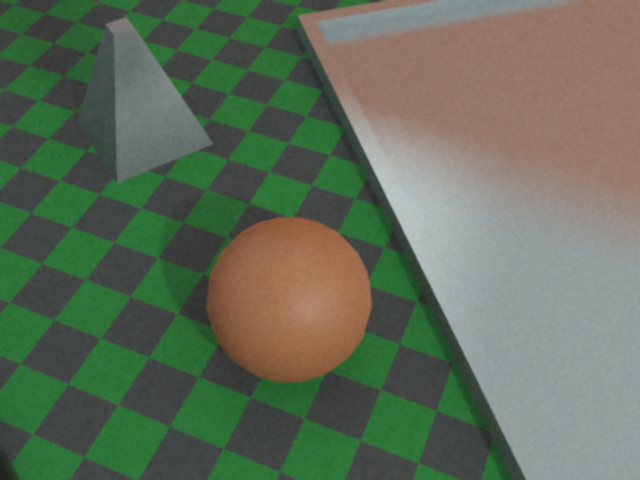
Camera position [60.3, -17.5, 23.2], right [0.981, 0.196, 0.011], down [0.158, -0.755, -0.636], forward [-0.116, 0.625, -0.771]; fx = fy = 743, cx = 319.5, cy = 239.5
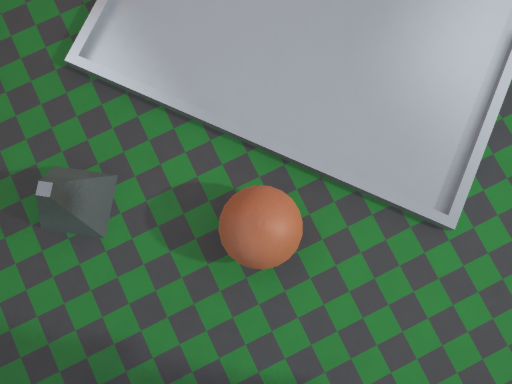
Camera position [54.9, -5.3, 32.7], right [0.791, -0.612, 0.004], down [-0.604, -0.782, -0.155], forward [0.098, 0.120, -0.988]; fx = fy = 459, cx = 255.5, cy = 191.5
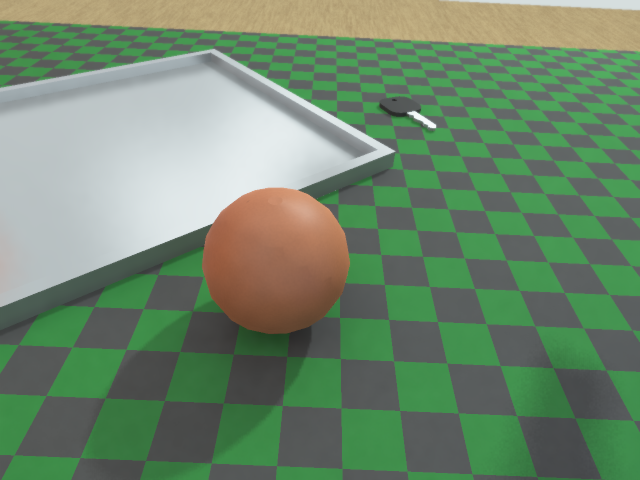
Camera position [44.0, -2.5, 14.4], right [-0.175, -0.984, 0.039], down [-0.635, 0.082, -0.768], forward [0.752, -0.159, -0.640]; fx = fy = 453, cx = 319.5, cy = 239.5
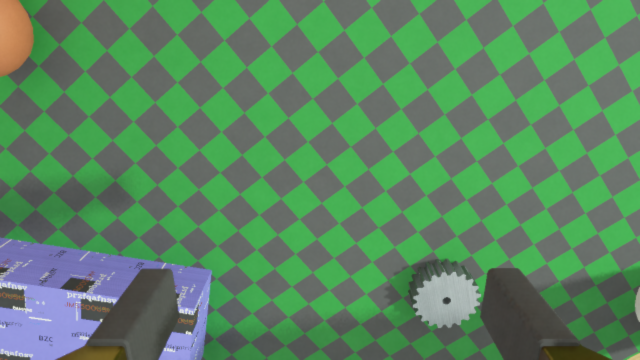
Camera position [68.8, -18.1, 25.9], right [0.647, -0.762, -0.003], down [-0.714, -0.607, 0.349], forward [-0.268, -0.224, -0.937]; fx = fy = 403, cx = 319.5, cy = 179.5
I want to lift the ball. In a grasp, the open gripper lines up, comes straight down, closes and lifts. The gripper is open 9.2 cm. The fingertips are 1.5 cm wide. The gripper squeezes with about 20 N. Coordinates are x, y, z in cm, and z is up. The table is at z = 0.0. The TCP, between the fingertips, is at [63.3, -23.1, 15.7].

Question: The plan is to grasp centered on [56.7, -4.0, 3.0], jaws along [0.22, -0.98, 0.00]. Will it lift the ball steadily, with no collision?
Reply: Yes
